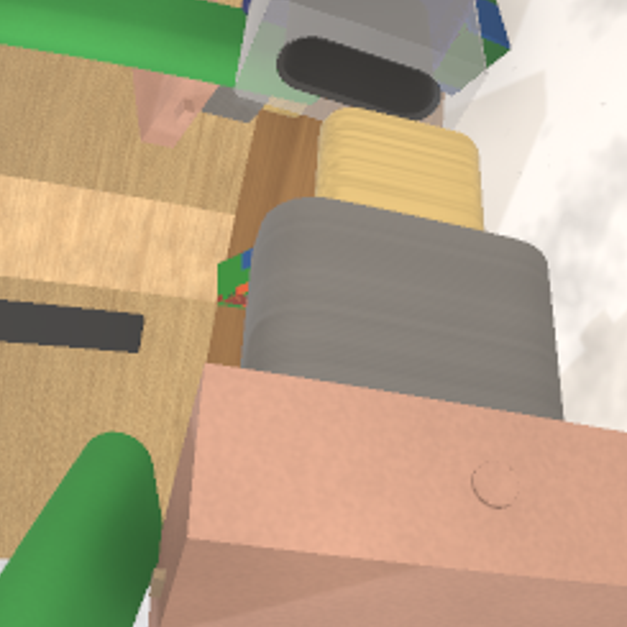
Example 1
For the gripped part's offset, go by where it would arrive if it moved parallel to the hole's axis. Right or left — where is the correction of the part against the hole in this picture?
Left
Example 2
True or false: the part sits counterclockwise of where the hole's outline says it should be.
True.
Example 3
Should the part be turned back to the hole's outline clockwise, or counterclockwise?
clockwise
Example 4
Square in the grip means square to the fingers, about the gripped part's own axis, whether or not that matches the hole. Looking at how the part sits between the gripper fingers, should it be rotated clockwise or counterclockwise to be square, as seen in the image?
Counterclockwise
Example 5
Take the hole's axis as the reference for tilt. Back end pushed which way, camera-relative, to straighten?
Toward the camera.
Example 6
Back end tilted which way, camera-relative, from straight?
Away from the camera.
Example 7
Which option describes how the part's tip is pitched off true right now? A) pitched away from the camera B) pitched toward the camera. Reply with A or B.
B
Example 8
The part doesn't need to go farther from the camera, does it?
No, it doesn't.
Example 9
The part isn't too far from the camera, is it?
Yes, it is.
